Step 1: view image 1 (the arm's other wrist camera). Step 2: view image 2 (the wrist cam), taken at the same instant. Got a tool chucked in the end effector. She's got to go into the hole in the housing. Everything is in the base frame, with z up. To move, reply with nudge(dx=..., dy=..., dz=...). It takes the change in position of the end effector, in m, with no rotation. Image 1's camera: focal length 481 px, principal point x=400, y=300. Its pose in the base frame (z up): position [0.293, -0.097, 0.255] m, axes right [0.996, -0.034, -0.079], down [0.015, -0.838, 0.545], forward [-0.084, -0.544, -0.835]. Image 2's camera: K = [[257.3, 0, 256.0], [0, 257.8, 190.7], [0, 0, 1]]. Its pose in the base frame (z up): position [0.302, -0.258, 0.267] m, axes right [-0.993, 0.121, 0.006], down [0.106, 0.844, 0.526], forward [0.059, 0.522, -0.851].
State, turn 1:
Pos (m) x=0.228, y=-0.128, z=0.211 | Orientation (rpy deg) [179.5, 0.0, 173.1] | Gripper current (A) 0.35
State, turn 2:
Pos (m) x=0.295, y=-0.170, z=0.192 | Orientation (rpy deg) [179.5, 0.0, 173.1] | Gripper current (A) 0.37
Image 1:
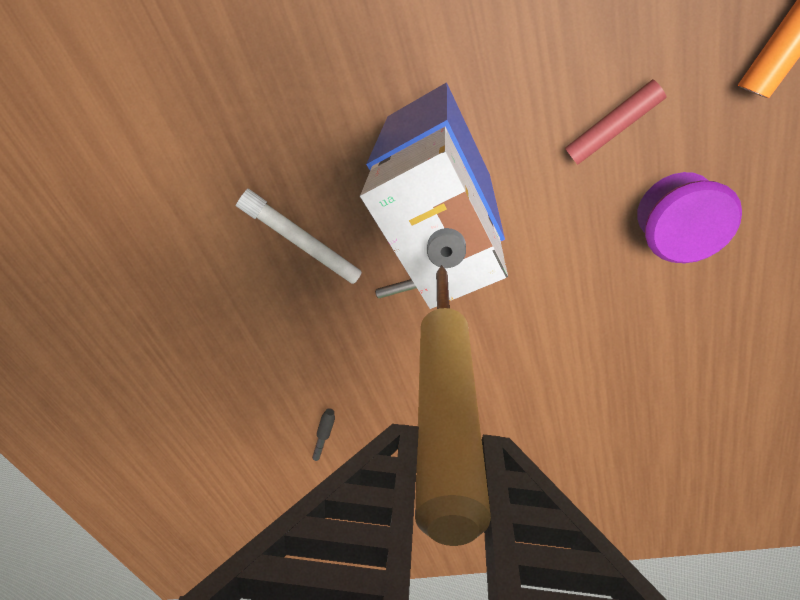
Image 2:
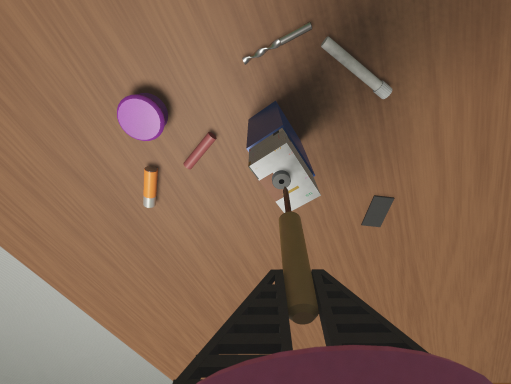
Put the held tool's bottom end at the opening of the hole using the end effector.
nudge(dx=0.002, dy=0.001, dz=-0.008)
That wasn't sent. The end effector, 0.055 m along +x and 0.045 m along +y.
nudge(dx=0.055, dy=0.045, dz=0.000)
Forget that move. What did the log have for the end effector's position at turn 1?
x=0.228, y=-0.128, z=0.211
